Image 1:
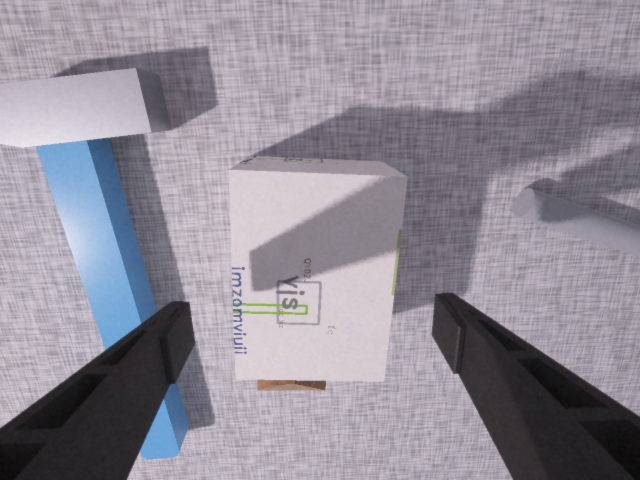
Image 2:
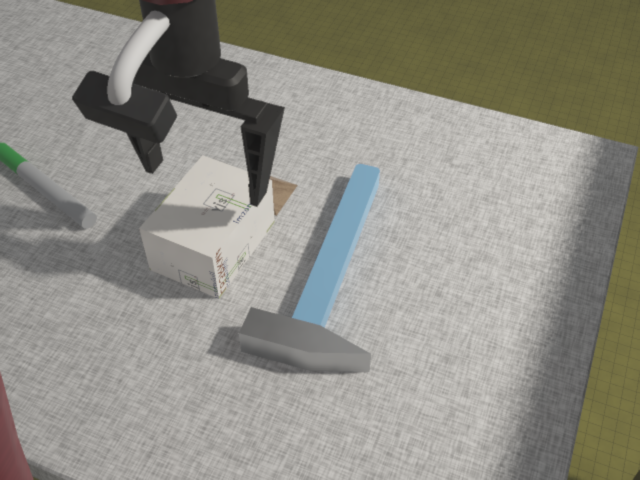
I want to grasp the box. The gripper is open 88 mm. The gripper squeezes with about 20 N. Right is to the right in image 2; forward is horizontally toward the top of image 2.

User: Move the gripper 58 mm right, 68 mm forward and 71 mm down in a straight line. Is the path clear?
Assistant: No.
